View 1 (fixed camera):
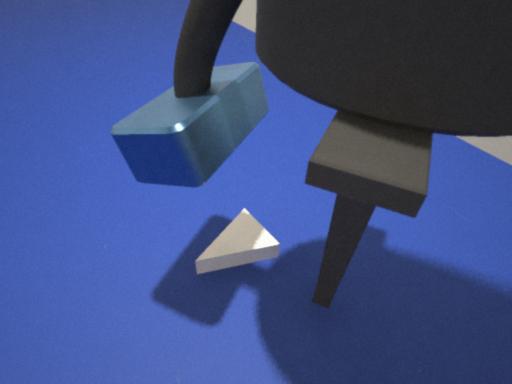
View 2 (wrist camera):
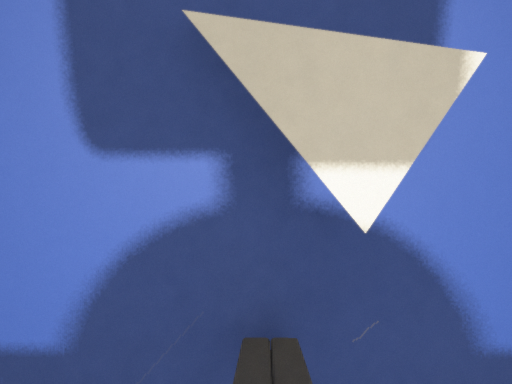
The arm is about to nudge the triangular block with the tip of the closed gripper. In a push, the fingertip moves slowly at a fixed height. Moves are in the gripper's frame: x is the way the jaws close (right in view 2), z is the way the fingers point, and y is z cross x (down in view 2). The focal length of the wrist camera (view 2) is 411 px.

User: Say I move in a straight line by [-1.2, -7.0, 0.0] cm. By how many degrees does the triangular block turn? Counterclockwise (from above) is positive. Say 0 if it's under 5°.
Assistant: -17
